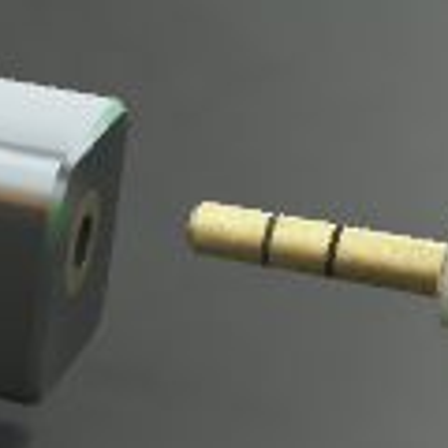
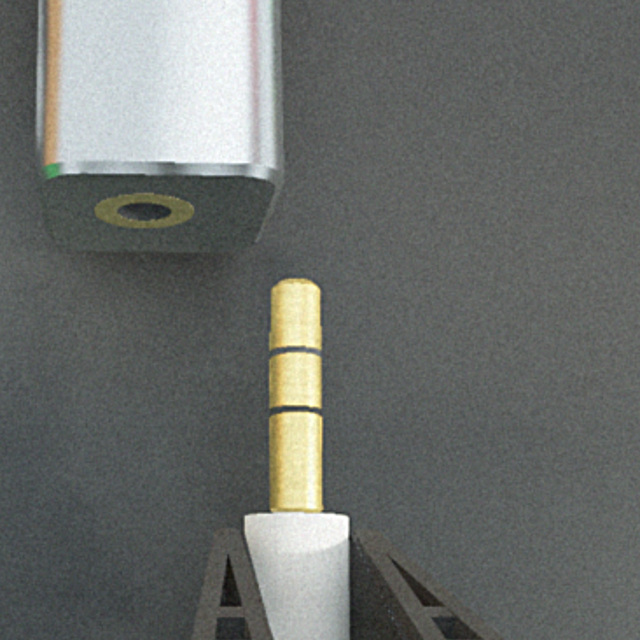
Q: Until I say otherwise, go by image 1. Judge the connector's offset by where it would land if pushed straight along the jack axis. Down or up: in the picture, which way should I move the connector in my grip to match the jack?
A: down
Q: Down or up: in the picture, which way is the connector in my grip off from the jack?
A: up
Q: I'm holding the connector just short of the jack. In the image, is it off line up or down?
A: up
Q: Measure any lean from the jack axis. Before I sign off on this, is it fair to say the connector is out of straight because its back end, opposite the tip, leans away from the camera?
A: No
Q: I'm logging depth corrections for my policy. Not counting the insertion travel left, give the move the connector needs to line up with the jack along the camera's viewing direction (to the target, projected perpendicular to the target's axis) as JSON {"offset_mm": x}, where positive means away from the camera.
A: {"offset_mm": -19}
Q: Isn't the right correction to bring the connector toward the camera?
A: Yes
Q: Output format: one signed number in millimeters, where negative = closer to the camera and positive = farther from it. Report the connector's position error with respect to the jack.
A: 19
